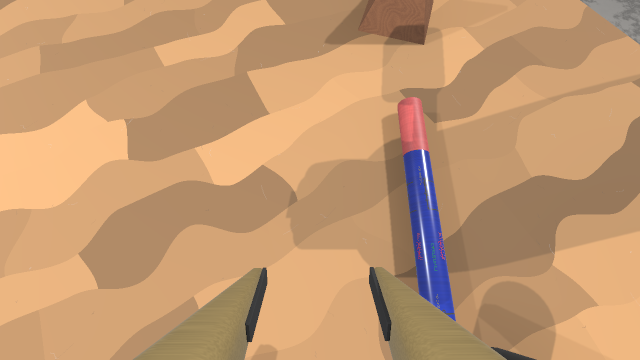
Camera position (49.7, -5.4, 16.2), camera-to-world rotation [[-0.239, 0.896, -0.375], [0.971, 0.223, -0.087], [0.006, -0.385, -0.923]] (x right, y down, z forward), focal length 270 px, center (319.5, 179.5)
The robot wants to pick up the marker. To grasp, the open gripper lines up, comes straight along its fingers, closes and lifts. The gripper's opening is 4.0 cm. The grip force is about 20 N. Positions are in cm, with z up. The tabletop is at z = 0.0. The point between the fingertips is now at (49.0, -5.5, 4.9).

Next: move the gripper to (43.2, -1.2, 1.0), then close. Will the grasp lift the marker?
Yes

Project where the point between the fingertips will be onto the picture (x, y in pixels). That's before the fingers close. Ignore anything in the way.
(412, 196)
